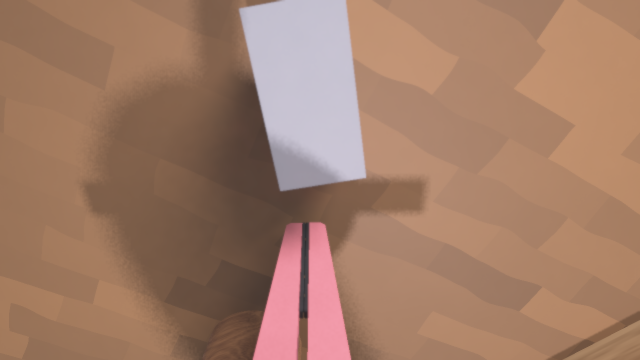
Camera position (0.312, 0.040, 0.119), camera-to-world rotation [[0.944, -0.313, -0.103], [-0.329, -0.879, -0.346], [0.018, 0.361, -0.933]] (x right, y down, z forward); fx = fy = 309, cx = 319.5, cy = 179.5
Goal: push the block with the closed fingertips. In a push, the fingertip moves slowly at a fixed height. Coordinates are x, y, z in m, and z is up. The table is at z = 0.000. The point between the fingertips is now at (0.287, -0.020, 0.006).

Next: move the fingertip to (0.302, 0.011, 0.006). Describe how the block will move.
It slides along with almost no turn.

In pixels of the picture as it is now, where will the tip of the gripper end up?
(313, 146)
